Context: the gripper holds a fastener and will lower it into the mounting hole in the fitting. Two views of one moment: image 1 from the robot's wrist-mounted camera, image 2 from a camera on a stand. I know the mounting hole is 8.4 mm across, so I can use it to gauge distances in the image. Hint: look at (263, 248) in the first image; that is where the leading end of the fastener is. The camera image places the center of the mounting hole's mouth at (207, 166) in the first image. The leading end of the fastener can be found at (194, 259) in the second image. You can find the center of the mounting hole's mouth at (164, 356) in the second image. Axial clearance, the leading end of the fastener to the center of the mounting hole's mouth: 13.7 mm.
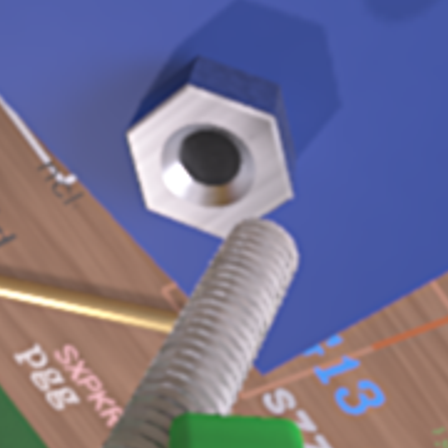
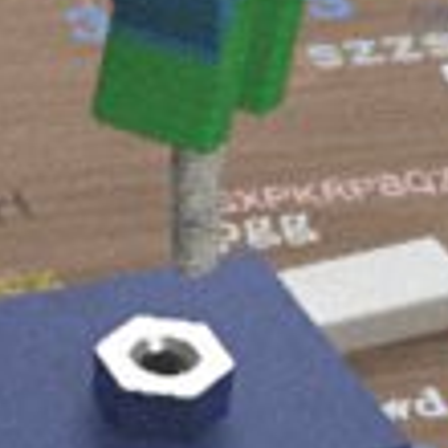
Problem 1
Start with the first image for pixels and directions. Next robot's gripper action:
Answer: Tilt the fastener's back end 12.0° right, pivoting on its tip. Move the fastener 8.3 mm left. Then slide it straight in.
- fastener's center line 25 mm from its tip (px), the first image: (177, 410)
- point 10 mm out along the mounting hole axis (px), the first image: (194, 211)
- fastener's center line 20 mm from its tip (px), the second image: (195, 169)
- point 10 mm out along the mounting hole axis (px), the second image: (169, 304)
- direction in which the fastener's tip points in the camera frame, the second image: [0.04, 0.65, 0.76]
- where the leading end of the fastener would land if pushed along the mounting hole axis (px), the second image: (187, 330)
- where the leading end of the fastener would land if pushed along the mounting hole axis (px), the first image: (272, 180)
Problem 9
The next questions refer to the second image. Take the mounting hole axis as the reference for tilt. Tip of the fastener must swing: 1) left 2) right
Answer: 1
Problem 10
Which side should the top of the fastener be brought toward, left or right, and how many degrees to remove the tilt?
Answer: Right, 3.5°
